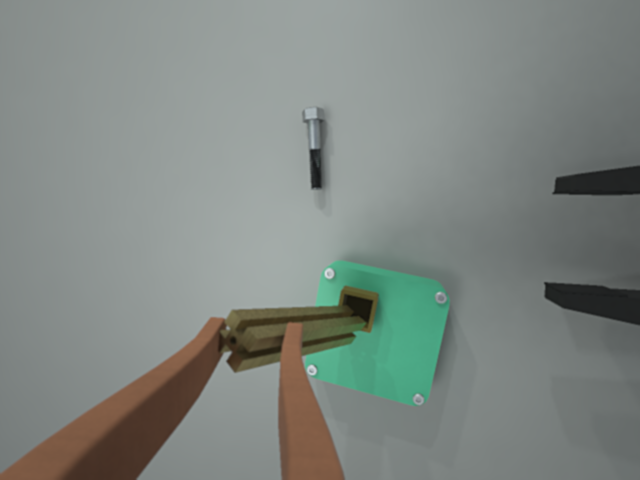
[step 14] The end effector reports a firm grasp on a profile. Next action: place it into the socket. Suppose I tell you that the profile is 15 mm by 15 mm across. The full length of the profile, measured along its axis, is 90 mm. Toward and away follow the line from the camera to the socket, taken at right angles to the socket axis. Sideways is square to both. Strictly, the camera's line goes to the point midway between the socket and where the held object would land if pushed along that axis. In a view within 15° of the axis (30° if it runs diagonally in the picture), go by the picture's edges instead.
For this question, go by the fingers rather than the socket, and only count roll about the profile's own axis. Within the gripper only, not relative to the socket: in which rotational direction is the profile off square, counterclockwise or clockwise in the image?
Clockwise

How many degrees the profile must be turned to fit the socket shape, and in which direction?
23° counterclockwise

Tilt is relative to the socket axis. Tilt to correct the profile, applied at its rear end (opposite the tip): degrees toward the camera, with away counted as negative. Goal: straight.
-4°

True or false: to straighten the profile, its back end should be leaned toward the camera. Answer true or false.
false

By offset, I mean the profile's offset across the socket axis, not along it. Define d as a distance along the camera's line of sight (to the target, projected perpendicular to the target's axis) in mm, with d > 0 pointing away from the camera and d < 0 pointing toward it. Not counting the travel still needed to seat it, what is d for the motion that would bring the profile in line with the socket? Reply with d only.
-7.4

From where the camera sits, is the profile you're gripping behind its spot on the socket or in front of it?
Behind

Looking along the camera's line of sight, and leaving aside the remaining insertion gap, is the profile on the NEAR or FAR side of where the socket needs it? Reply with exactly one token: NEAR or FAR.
FAR

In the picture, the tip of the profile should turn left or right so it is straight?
left
